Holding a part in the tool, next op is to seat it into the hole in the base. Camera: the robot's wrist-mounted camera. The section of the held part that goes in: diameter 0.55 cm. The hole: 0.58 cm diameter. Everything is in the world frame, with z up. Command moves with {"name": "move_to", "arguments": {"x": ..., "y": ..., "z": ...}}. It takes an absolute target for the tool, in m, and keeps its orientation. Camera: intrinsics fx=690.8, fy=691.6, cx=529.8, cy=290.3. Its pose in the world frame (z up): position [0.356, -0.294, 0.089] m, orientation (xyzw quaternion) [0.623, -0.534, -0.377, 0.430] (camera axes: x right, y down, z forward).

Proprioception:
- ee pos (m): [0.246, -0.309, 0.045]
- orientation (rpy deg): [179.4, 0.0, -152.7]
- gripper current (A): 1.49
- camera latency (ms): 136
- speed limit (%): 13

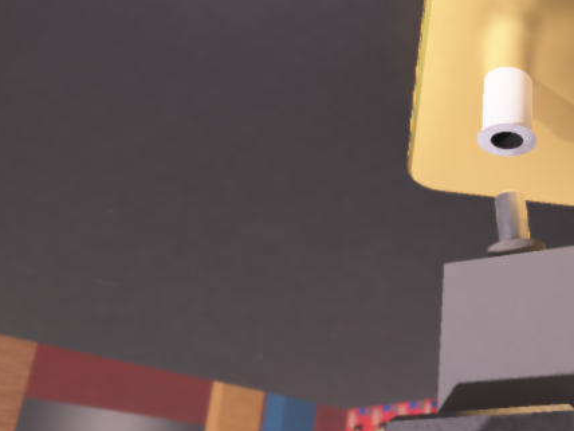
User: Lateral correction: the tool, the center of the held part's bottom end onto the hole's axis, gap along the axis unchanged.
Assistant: {"name": "move_to", "arguments": {"x": 0.254, "y": -0.308, "z": 0.045}}
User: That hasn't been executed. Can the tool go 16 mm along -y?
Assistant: {"name": "move_to", "arguments": {"x": 0.246, "y": -0.325, "z": 0.045}}
